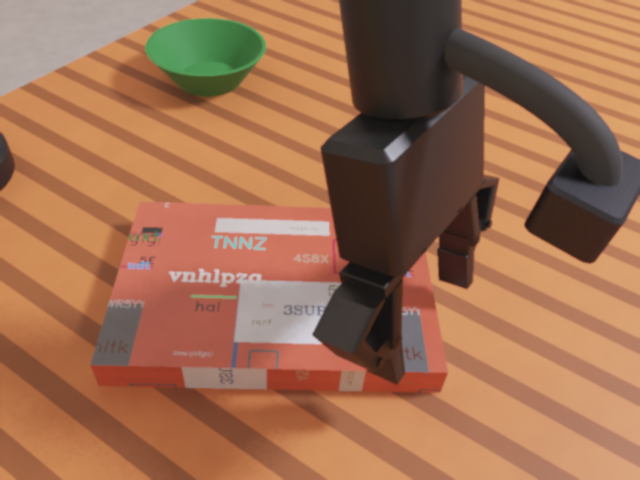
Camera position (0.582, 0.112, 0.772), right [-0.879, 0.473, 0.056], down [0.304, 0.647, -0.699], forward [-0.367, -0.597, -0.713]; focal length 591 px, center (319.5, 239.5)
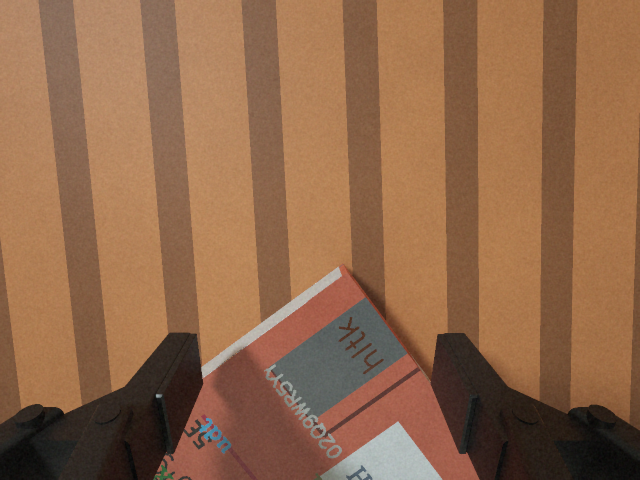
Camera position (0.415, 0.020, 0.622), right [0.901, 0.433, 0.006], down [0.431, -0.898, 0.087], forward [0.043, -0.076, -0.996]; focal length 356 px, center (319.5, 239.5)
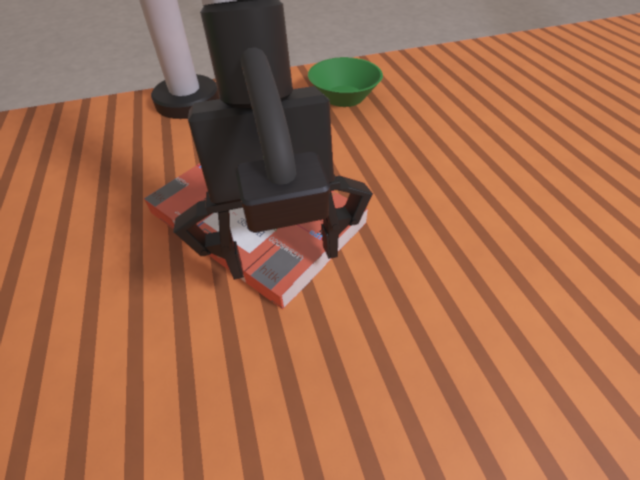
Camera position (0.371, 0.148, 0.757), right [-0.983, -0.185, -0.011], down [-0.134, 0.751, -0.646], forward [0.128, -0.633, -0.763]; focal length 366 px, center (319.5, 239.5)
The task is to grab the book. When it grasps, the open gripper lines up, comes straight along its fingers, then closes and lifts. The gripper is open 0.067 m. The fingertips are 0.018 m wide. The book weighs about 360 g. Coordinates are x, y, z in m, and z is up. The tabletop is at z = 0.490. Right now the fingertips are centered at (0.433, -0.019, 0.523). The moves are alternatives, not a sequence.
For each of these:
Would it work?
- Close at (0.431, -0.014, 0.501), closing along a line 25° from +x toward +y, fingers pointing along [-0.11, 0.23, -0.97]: No.
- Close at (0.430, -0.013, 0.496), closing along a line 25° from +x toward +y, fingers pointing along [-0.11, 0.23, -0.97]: No.
